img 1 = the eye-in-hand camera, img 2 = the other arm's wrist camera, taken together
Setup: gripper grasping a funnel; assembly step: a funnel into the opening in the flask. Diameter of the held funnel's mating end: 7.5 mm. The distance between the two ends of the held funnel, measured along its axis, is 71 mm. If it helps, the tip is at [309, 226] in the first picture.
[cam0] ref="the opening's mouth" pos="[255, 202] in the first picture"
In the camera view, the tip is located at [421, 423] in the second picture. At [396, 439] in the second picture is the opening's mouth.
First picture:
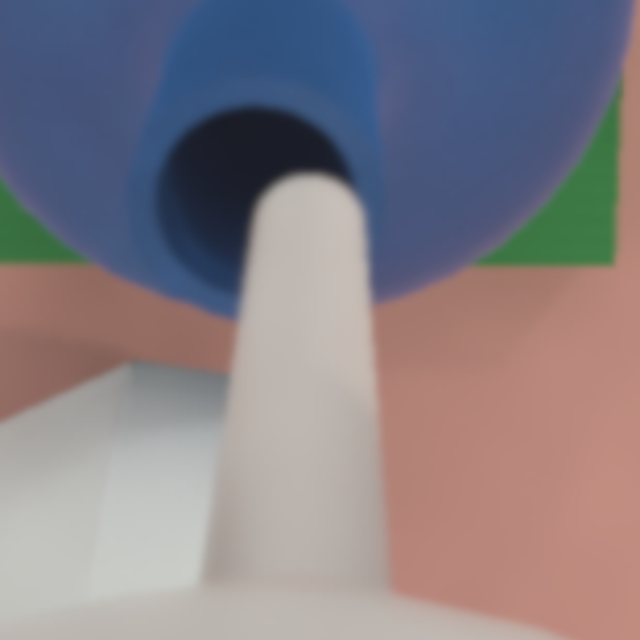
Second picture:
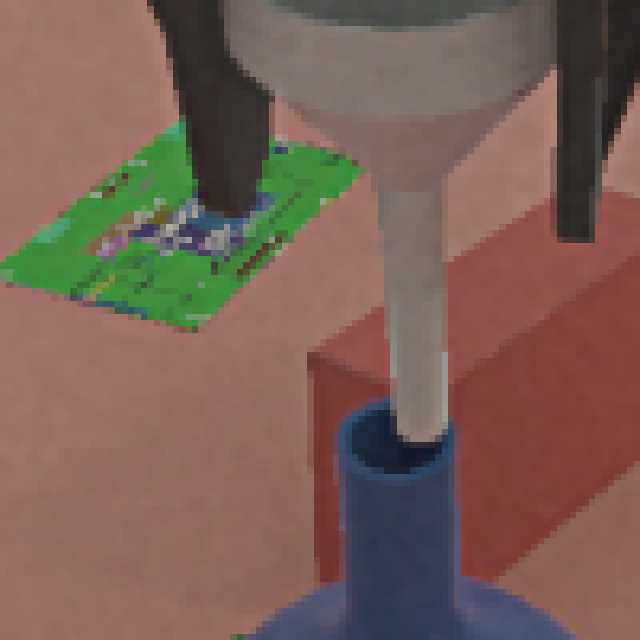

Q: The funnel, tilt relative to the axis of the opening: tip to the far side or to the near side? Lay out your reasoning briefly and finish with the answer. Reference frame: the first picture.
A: If it were straight, the funnel would be seen about 19° from end-on
It's seen about 24° from end-on
Its rear end leans 24 - 19 = 5° to the far side, so its tip points to the near side
=> near side
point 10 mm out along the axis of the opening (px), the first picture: [248, 263]
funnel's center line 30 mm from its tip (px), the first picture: [298, 523]
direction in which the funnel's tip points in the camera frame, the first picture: [0.02, -0.32, 0.95]
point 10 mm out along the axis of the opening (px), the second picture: [394, 376]
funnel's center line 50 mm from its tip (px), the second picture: [406, 90]
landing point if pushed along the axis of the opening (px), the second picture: [422, 443]
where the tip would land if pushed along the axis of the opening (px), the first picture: [310, 207]
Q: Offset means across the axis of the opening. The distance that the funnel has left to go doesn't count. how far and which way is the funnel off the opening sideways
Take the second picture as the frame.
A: 3.0 mm right
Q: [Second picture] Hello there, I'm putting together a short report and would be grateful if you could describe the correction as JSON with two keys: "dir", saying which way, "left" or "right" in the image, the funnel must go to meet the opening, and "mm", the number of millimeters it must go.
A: {"dir": "left", "mm": 3.0}
